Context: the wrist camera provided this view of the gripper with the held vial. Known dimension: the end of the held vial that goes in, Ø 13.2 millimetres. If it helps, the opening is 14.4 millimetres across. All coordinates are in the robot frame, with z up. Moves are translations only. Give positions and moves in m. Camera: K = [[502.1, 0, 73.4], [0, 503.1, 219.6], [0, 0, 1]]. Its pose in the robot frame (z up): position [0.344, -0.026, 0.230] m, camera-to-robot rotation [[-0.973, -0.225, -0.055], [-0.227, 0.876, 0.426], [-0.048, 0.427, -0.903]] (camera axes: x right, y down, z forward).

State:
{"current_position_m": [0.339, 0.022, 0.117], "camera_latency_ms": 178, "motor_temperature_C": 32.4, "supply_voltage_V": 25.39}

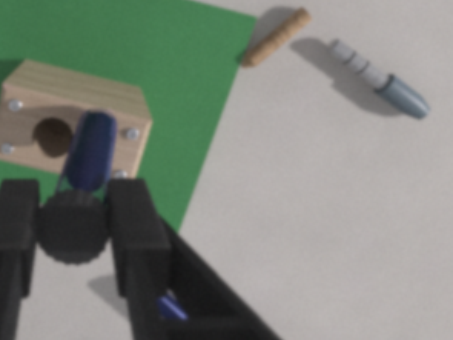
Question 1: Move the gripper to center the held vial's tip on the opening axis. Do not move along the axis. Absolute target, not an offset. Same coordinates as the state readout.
[0.353, 0.030, 0.117]
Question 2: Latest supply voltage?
25.39 V
